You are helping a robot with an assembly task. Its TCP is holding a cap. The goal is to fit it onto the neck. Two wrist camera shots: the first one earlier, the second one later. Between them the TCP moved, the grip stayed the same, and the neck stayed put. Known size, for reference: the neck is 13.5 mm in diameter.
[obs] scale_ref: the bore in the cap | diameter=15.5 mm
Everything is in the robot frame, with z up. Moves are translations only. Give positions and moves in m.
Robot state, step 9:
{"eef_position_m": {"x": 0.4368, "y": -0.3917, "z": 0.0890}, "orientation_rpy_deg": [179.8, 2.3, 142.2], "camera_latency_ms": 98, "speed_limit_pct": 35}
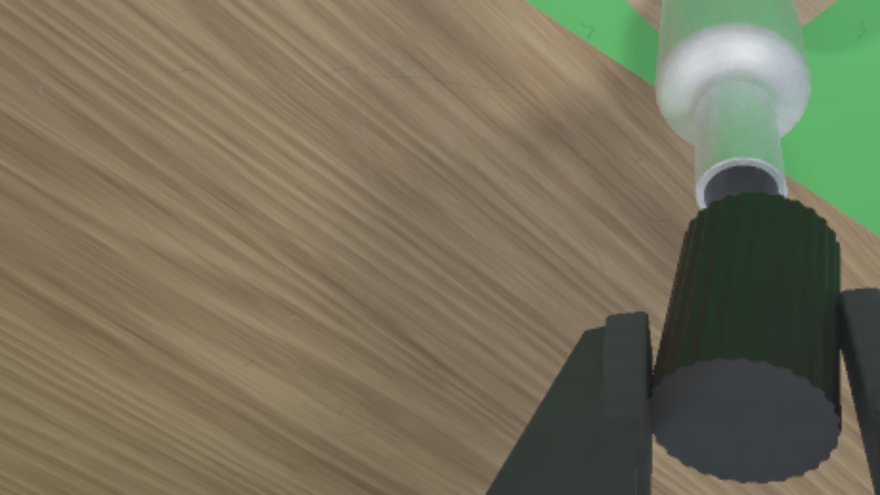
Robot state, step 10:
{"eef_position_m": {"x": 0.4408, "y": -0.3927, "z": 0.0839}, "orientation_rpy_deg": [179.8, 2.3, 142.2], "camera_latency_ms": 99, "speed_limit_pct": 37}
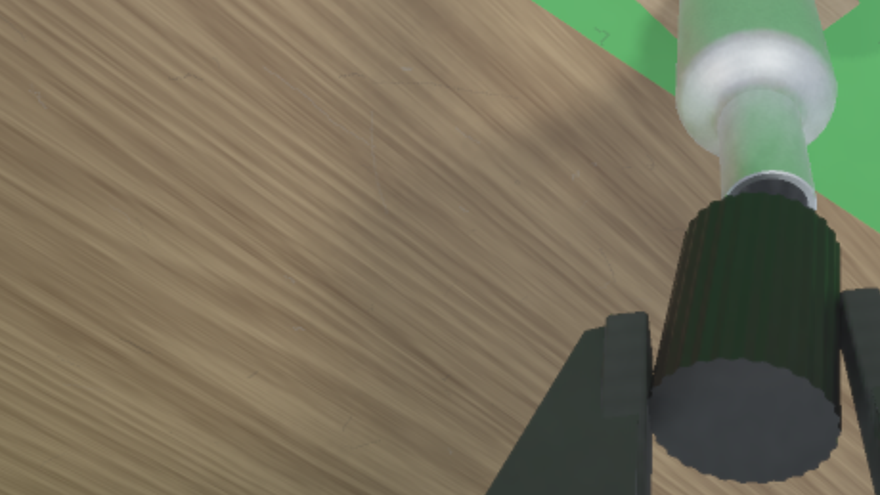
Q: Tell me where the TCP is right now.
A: {"x": 0.4408, "y": -0.3927, "z": 0.0839}

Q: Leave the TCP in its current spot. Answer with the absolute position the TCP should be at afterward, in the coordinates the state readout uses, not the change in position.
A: {"x": 0.4408, "y": -0.3927, "z": 0.0839}

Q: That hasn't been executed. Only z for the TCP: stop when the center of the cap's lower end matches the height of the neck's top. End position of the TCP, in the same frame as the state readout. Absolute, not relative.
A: {"x": 0.4408, "y": -0.3927, "z": 0.0762}
